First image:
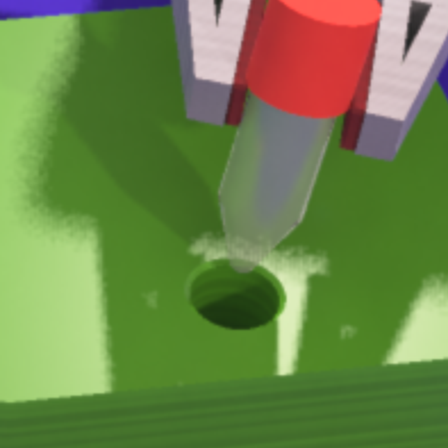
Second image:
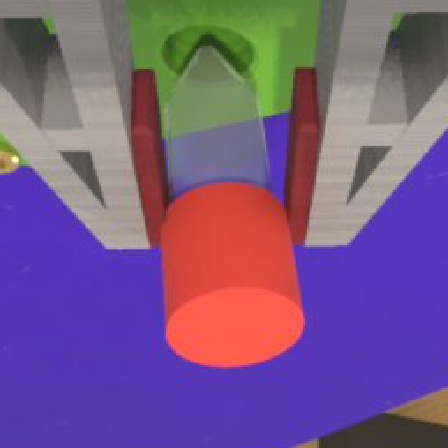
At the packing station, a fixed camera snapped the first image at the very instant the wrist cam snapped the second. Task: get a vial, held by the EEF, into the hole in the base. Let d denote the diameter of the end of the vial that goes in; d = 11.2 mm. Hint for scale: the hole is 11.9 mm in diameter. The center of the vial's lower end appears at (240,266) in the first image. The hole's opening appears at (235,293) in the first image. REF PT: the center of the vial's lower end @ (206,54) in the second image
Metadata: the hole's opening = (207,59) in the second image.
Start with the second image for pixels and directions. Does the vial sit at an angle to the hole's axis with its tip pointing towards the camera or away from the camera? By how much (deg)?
Away, 12.7 degrees

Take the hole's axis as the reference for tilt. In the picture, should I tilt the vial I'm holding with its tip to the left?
No

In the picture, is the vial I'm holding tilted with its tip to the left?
Yes

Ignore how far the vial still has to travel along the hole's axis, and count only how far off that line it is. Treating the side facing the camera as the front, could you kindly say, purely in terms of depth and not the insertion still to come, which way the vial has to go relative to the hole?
Toward the back

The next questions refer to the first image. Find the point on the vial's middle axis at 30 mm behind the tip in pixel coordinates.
(302,72)

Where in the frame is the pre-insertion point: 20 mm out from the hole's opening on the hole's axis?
(255,182)

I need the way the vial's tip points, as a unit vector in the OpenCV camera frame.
[-0.16, 0.85, 0.51]

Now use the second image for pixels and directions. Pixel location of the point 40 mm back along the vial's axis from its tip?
(234,323)

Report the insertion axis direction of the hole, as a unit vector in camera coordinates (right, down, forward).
[0.02, -0.88, 0.47]

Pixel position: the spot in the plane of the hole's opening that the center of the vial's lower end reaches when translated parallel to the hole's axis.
(207,43)

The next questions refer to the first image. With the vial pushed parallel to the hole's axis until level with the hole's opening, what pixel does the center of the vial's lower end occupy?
(238,276)
